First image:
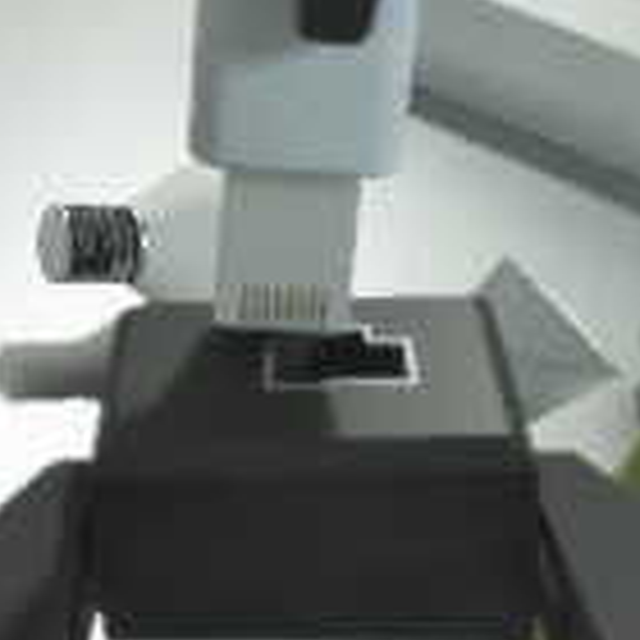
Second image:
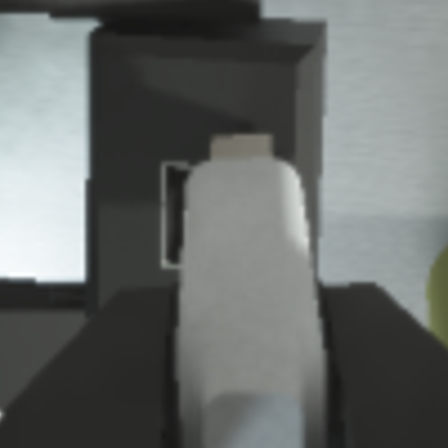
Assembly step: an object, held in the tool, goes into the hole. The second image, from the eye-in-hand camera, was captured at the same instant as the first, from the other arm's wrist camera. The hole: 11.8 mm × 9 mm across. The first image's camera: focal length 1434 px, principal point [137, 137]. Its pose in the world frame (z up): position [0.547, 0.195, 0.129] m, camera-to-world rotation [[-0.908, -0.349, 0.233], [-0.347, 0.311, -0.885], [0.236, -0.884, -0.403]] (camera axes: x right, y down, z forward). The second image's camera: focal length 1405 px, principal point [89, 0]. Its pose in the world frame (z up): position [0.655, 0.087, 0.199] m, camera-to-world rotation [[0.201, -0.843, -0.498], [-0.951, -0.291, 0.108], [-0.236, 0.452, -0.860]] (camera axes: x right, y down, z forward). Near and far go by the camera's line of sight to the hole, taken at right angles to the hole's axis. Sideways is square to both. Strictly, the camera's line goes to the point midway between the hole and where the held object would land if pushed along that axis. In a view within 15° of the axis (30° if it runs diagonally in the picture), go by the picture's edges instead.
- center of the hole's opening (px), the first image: [339, 361]
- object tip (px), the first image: [279, 317]
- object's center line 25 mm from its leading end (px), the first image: [301, 44]
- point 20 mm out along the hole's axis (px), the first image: [332, 148]
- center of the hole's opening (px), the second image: [193, 216]
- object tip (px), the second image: [242, 181]
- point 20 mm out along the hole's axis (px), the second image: [162, 274]
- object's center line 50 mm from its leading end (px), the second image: [252, 424]
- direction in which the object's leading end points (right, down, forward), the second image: [0.09, -0.27, 0.96]
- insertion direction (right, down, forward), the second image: [0.23, -0.15, 0.96]
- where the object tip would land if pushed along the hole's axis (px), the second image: [244, 178]
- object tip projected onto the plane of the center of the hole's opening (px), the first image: [279, 329]
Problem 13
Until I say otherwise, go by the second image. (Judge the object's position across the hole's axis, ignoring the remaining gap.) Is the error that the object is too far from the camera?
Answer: No
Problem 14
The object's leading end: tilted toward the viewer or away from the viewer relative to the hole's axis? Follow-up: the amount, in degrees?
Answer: toward, 3°
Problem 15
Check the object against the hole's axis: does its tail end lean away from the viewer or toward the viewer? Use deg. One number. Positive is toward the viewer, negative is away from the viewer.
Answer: -3
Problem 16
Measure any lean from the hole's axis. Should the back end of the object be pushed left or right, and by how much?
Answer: Left, 10°
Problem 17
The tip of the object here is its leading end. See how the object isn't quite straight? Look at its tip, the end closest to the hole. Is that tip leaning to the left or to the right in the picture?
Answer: Left
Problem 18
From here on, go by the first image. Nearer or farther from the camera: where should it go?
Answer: nearer
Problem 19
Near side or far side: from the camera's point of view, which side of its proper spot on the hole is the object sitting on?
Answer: Far side
